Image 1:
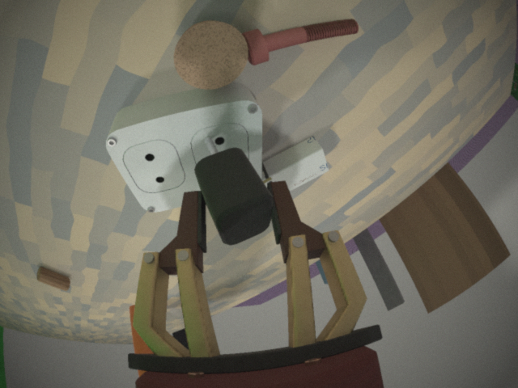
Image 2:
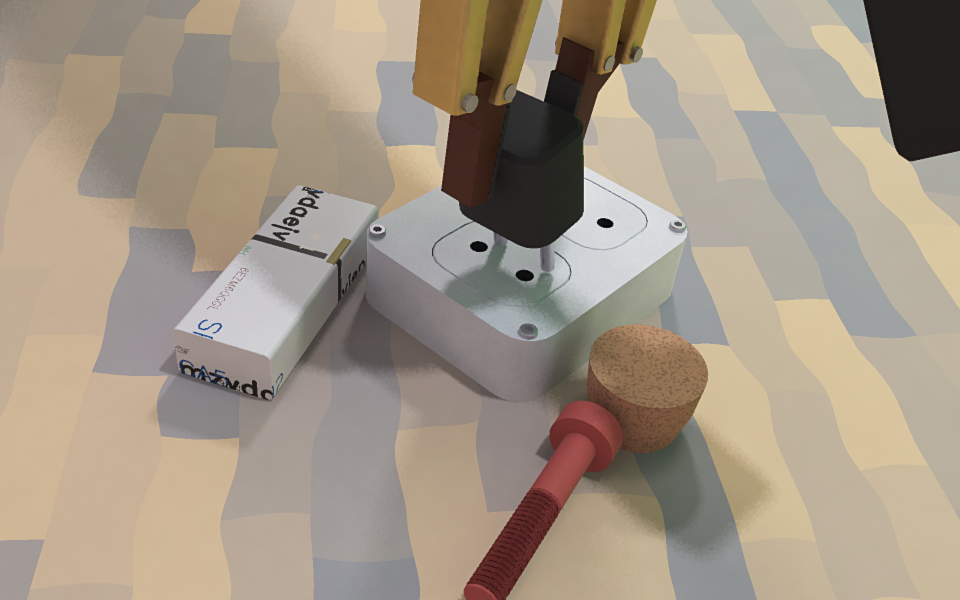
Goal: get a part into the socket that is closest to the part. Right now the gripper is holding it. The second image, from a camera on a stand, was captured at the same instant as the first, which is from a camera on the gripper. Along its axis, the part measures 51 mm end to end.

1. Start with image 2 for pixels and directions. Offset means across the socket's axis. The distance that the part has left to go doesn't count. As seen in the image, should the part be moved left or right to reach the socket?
Left
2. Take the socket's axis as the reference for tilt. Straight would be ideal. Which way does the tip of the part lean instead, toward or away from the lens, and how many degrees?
Away from the lens, 6°
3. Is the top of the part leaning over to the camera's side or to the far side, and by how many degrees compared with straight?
To the camera's side, 6 degrees.
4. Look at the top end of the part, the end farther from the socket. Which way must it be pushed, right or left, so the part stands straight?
Right
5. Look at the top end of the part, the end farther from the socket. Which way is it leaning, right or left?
Left
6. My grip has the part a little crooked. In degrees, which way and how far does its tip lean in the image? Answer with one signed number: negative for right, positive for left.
-9°
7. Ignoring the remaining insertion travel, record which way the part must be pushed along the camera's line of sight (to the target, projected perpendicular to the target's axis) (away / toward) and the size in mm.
Toward, 3 mm
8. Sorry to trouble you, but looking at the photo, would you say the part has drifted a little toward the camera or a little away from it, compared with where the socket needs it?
away
